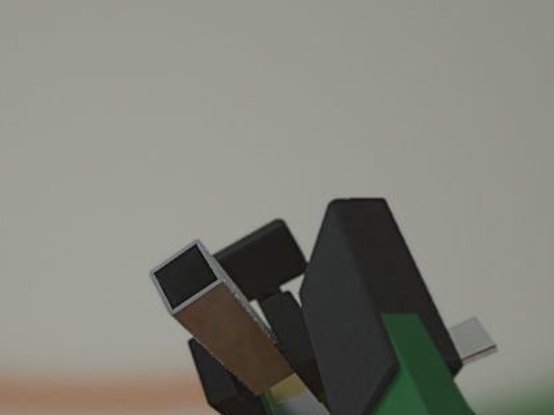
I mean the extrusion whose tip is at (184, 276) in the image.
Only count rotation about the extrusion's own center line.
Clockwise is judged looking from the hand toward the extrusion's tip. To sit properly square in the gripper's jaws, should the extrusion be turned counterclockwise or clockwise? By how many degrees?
Counterclockwise, 8 degrees
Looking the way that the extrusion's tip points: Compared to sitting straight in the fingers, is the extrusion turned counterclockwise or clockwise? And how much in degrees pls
Clockwise, 8 degrees
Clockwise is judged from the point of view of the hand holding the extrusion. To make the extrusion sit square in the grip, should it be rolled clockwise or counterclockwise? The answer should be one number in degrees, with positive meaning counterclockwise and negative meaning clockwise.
8
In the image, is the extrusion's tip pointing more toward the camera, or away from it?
Toward
